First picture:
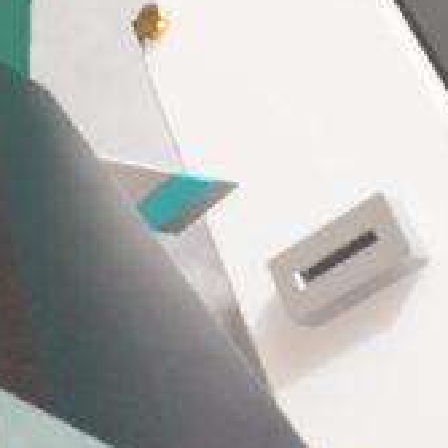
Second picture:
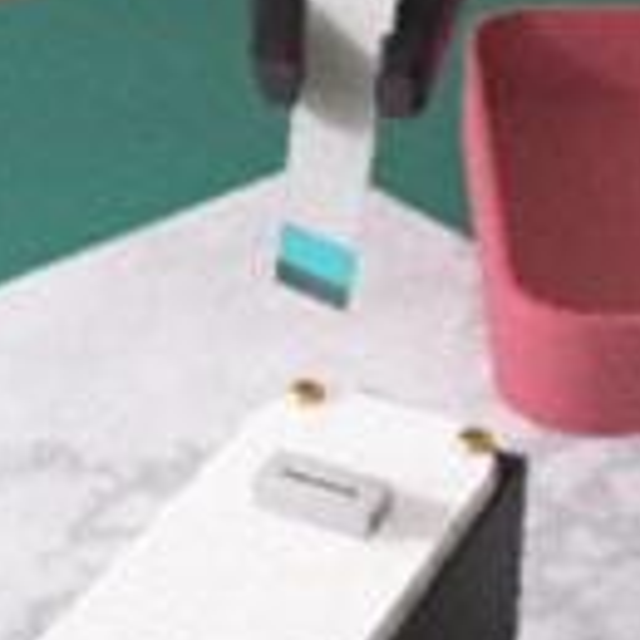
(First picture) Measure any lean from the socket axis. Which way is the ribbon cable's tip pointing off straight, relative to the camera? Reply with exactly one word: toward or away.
toward
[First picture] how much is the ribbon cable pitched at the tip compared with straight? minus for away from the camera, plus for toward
+7°
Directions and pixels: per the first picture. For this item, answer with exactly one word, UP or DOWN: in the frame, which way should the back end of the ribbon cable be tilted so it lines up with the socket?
UP
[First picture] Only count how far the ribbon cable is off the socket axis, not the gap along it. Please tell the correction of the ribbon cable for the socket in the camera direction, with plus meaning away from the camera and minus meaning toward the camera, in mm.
+1.5 mm
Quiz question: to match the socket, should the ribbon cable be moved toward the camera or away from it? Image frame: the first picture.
Away from it
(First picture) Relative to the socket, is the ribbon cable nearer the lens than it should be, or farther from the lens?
Nearer
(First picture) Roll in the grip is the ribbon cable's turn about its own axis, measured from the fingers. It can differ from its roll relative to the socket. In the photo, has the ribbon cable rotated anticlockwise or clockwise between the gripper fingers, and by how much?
It has rotated 20° clockwise between the fingers.
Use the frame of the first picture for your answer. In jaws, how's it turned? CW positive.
+20°
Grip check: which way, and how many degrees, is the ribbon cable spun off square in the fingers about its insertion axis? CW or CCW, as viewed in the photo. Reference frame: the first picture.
CW 20°
